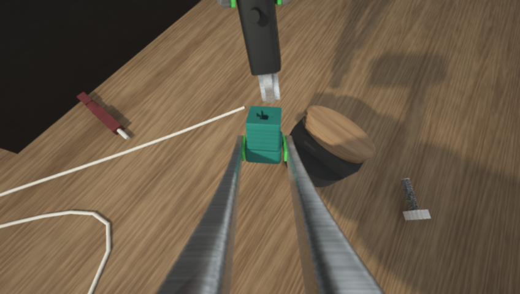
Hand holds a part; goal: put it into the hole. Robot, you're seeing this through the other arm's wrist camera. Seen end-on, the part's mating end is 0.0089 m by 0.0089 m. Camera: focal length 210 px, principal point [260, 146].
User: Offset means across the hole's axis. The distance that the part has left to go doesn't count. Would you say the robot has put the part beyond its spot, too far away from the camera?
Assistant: Yes

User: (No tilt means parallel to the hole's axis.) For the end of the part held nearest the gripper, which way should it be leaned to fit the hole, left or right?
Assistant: right

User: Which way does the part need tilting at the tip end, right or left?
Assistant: Left

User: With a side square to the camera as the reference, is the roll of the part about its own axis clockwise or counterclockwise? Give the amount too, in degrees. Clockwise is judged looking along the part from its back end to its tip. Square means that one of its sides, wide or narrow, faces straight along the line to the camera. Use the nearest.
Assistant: 7° clockwise

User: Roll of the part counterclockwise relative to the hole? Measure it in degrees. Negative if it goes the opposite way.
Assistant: +1

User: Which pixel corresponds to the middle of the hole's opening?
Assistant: [264, 114]

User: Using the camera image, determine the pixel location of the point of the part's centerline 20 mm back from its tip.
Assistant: [265, 59]

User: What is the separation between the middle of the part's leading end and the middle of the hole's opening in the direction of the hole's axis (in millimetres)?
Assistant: 8.9

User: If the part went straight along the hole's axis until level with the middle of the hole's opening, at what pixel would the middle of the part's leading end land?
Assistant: [271, 113]

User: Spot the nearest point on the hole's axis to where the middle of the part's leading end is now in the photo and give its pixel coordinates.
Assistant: [264, 100]

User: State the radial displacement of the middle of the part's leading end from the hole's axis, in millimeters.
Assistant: 3.9
